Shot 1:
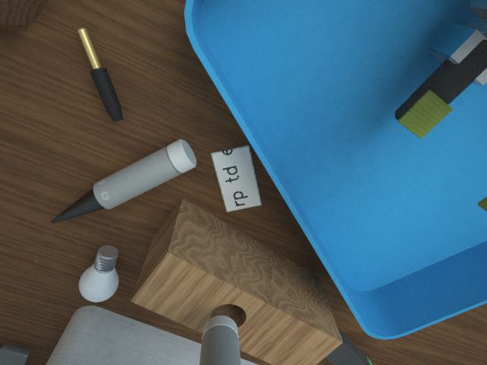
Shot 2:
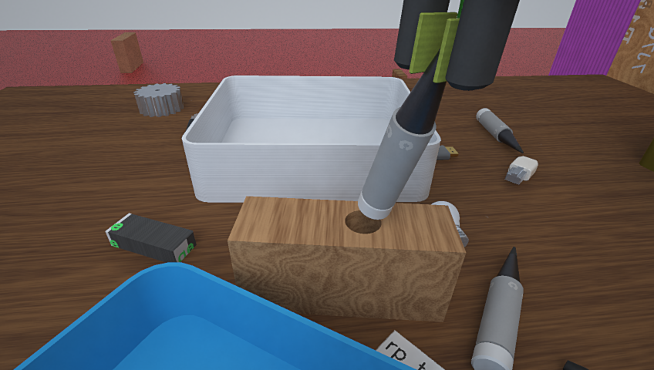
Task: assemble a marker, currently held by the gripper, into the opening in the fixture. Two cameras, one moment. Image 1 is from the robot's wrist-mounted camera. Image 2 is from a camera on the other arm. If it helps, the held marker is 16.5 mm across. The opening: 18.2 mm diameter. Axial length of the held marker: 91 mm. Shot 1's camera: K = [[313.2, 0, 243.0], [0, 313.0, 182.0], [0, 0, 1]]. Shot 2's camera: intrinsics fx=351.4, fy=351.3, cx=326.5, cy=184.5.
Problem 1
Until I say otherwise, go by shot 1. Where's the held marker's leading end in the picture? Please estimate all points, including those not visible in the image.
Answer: [220, 330]
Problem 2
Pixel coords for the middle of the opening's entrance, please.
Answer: [228, 317]
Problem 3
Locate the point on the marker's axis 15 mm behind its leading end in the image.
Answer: [220, 351]
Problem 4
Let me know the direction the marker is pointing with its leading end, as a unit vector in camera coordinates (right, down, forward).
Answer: [-0.07, -0.11, 0.99]
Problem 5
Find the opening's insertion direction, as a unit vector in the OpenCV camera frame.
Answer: [-0.04, -0.43, 0.90]
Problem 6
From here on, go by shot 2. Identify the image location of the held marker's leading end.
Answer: [373, 206]
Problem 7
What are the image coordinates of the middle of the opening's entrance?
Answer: [363, 221]
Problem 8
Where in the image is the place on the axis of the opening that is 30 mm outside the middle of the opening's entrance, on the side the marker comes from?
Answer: [368, 170]
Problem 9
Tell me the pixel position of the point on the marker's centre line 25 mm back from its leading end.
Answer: [389, 172]
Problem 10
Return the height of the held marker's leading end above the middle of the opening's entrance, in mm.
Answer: 10
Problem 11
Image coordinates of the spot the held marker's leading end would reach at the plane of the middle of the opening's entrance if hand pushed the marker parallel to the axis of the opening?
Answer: [372, 221]
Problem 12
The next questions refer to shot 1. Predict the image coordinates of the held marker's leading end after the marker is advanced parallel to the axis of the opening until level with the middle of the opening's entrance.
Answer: [220, 314]
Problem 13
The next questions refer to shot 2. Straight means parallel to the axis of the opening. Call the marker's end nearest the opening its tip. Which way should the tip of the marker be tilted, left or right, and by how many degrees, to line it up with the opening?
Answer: Right, 11 degrees
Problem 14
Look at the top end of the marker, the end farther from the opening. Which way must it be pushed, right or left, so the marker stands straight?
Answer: Left
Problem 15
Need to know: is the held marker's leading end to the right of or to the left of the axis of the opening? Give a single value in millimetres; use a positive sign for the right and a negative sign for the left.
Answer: 4
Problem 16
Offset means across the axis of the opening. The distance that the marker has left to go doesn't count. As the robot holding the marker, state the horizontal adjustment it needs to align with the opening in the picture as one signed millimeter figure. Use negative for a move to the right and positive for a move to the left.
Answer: +4 mm
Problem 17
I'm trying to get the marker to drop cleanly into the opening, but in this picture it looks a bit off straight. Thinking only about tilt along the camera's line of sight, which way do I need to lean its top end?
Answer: Away from the camera
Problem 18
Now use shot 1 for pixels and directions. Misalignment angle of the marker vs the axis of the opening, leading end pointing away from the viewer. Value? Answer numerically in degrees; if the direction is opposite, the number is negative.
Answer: 19
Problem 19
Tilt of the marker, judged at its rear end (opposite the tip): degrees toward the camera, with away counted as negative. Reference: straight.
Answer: 19°
